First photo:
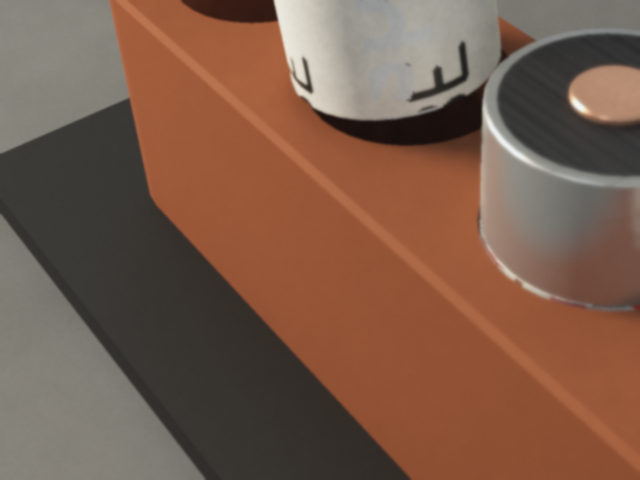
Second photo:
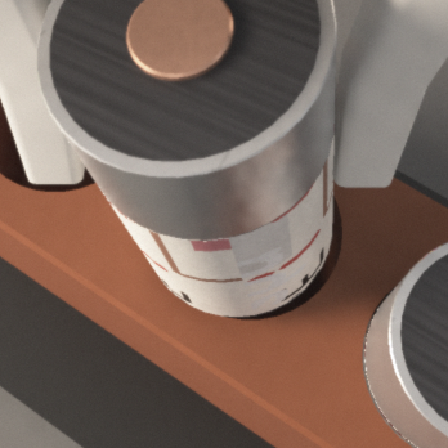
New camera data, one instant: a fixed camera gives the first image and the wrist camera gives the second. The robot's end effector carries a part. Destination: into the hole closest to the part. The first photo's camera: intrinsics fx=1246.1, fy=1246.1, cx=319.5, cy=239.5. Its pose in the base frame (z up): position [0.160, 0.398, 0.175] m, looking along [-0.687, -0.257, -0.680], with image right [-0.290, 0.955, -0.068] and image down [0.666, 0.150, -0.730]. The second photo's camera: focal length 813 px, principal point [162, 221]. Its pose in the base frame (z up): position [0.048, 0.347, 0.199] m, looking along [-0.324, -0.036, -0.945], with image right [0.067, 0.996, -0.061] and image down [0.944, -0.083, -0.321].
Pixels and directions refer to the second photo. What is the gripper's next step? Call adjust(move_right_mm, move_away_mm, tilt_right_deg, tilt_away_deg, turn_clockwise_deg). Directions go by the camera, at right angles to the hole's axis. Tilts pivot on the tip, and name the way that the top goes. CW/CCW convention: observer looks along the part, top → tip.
adjust(2.0, 1.0, 7, -1, 0)

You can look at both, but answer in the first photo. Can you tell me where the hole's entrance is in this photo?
[410, 79]

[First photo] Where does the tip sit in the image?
[395, 62]

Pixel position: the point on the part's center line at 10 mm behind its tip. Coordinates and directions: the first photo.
[386, 6]

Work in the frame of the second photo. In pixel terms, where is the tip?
[237, 226]

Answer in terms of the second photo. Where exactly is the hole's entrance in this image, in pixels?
[248, 228]

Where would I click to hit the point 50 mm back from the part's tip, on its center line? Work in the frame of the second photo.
[195, 86]

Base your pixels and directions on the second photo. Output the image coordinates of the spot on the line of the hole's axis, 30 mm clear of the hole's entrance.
[256, 164]

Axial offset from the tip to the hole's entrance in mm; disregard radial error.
3.4 mm

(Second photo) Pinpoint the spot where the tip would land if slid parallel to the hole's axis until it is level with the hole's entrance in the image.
[236, 232]

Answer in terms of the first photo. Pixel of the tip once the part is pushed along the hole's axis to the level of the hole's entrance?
[396, 79]

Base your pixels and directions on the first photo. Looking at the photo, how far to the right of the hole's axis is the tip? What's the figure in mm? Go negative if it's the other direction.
-2.2

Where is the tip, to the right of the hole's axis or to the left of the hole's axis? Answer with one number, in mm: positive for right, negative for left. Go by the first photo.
-2.2
